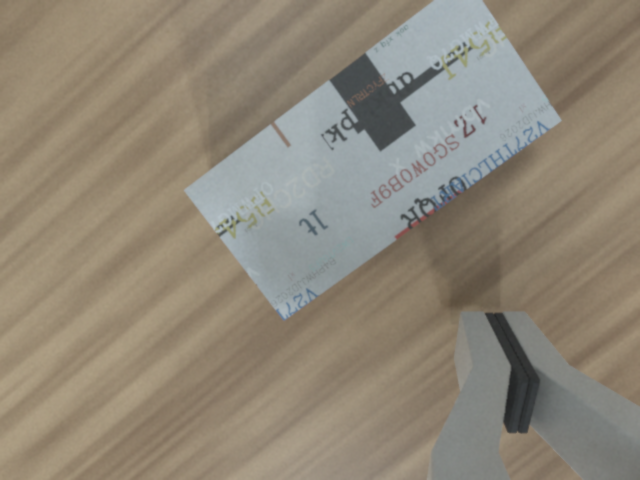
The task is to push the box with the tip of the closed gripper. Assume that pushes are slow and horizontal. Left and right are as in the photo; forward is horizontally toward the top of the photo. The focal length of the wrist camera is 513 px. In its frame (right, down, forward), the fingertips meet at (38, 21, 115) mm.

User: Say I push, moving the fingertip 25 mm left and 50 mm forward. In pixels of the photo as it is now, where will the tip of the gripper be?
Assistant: (382, 105)

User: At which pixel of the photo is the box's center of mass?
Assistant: (365, 157)

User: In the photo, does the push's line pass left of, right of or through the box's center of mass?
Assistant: Right of it

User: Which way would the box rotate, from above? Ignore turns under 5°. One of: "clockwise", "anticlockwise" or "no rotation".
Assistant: anticlockwise
